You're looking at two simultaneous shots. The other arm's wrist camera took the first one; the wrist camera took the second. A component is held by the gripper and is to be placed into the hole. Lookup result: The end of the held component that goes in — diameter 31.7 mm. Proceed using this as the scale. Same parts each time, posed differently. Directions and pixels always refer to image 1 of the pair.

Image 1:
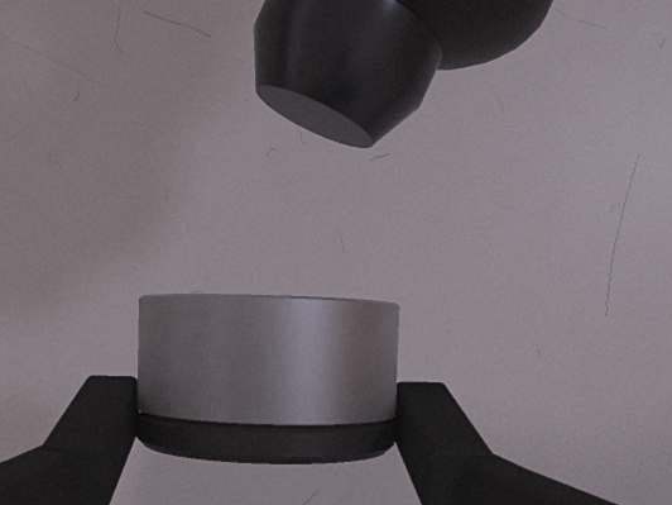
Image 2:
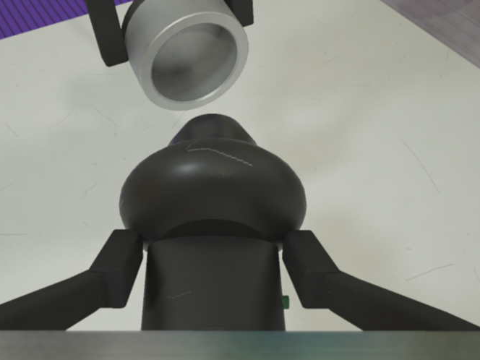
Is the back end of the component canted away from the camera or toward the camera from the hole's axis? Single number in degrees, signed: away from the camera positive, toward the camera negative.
-1
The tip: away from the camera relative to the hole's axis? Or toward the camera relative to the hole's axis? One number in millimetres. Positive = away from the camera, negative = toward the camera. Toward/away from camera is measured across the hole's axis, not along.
4
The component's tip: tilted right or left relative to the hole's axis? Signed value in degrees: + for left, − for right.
23
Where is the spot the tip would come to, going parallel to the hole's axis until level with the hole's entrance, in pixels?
(308, 302)

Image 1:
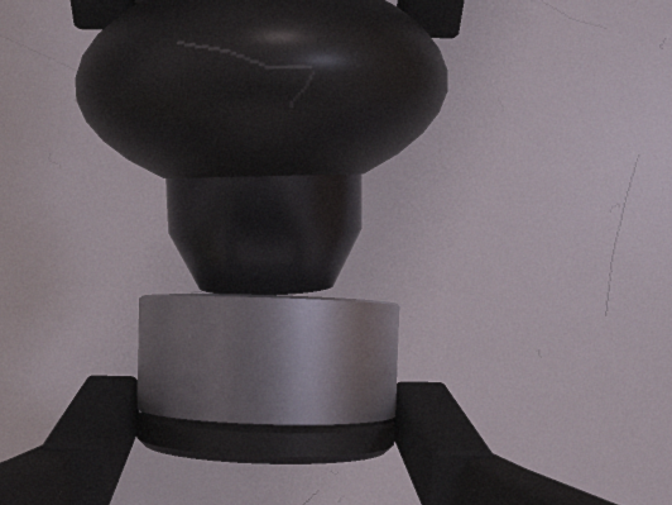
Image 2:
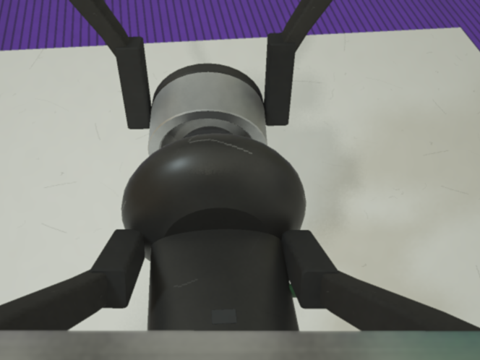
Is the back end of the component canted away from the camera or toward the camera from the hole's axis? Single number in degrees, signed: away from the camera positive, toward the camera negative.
-10
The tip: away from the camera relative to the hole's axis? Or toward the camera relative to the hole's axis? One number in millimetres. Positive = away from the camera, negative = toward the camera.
-4
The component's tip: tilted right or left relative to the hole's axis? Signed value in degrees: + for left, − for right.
-3
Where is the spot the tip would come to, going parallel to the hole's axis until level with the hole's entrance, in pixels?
(266, 299)

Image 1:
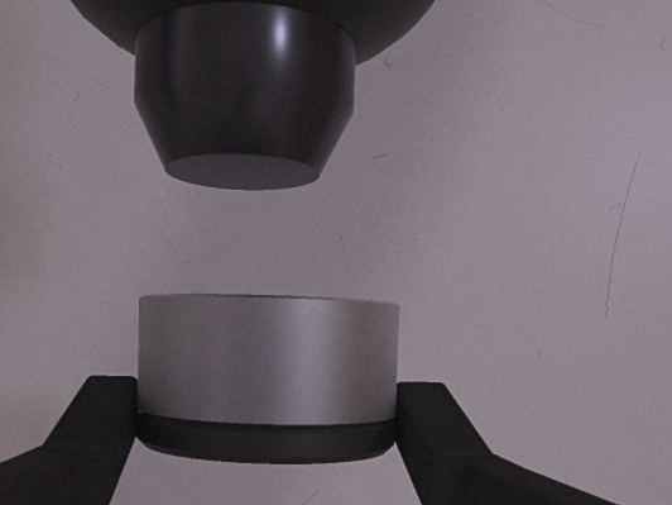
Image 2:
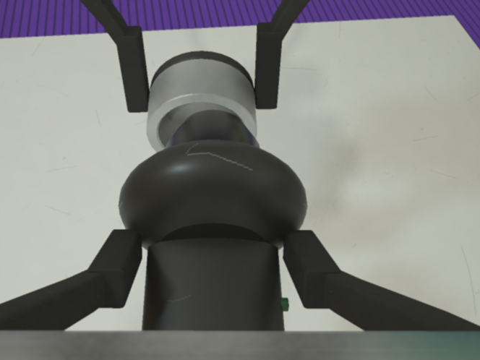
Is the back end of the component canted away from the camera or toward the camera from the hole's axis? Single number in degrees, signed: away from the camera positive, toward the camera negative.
2
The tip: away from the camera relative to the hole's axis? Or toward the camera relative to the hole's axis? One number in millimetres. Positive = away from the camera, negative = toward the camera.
-21
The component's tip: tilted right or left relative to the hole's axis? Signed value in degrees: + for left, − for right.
0
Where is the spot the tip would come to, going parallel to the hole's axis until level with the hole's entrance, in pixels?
(239, 294)

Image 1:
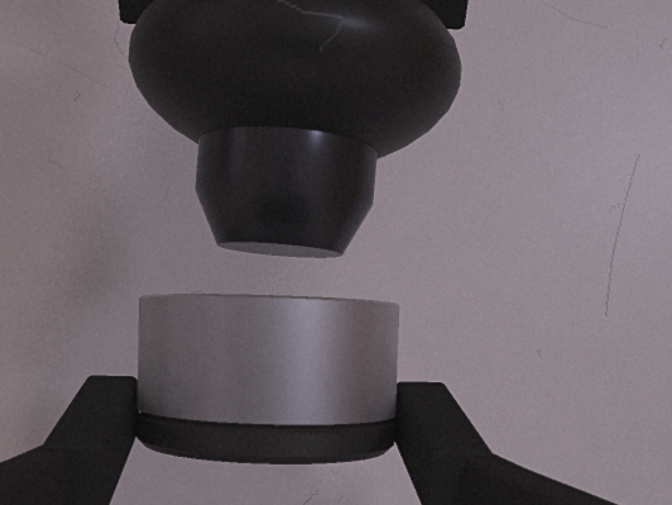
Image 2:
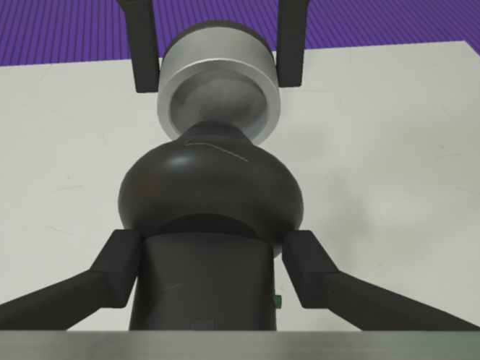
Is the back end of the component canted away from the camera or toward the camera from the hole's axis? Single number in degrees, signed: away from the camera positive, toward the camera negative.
0
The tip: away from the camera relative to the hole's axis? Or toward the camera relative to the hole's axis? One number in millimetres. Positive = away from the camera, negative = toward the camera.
6
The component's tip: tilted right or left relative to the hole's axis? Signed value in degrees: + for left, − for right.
3
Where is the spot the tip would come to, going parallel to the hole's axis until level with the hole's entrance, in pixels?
(278, 302)
